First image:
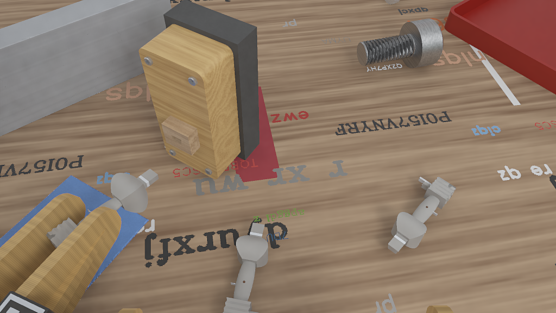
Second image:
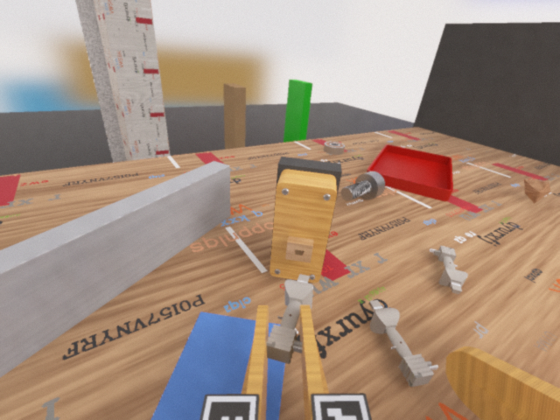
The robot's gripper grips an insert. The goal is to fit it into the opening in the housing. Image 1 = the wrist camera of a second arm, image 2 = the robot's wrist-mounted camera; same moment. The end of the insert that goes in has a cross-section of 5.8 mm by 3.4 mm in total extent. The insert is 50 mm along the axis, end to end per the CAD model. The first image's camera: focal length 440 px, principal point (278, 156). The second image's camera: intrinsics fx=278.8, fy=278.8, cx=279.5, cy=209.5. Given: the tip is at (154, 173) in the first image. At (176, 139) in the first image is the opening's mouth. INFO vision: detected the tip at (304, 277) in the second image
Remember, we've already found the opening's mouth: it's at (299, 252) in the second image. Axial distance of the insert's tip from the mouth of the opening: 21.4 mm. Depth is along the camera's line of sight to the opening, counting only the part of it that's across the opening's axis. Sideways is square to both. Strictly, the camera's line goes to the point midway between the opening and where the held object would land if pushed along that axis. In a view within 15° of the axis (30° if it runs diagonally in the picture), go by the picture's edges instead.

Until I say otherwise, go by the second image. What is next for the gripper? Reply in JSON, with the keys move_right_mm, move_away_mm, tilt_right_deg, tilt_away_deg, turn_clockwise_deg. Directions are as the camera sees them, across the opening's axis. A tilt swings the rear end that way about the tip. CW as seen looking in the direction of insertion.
{"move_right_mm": -5.0, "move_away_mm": 0.0, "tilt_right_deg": 9, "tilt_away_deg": 1, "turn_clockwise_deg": 5}
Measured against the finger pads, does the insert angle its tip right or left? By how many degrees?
Right, 17°
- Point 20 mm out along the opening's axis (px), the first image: (148, 167)
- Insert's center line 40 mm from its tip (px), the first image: (77, 231)
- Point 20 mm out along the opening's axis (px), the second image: (296, 274)
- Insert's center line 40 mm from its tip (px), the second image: (284, 335)
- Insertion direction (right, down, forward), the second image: [0.14, -0.49, 0.86]
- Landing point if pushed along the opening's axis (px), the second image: (306, 253)
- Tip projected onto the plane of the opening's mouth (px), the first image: (184, 143)
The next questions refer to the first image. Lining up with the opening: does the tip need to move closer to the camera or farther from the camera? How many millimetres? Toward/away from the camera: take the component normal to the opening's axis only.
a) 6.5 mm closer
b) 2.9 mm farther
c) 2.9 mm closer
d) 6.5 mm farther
b
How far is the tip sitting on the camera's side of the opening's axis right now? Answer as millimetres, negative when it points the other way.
+2.9
